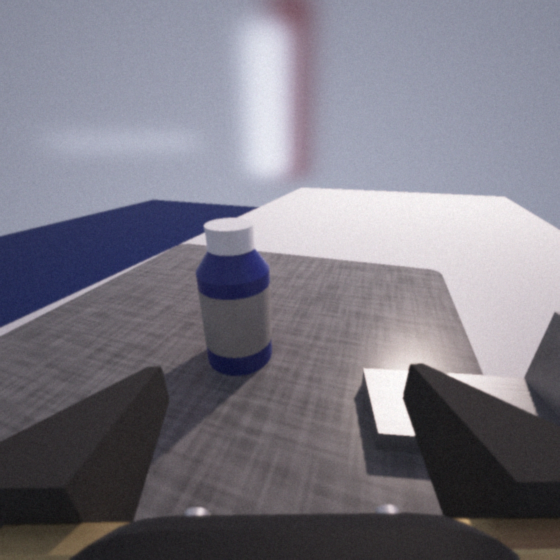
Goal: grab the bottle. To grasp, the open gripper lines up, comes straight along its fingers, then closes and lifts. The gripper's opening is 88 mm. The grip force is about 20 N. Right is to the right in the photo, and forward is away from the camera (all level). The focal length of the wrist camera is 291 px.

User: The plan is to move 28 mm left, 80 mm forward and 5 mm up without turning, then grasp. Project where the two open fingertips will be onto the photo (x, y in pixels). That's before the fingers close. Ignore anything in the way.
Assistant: (165, 279) and (310, 277)

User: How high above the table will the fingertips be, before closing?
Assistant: 60 mm

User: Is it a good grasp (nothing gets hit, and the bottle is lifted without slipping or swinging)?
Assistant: Yes.

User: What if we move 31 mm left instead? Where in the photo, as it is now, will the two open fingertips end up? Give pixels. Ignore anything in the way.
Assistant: (80, 383) and (319, 381)

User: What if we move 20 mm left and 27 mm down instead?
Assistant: (129, 433) and (345, 430)

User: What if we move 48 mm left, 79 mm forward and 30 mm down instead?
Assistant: (143, 327) and (277, 326)
